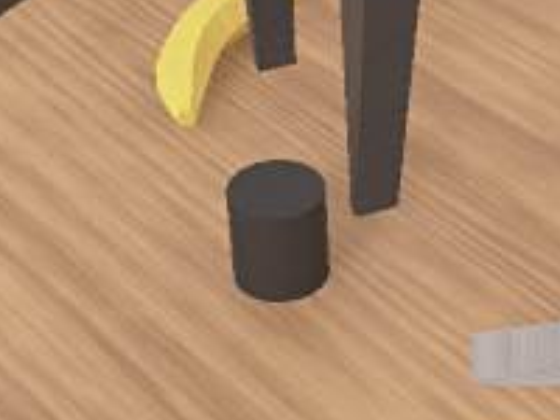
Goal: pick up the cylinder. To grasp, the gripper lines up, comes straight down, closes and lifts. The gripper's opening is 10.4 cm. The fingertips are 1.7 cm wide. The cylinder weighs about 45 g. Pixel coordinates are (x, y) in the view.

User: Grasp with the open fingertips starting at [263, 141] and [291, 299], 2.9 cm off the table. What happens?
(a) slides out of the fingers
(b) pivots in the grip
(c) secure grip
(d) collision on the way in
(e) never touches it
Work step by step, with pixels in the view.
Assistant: Way in: clear.
The fingers overlap it by 1.3 cm from their tips.
Width at the pads: 3.8 cm
Once gripped, the pads press on it head-on.
Weight: about 45 g
Center of mass: [278, 230], 0.1 cm horizontally from the middle of where it's gripped
The pads can hold that.
Answer: c
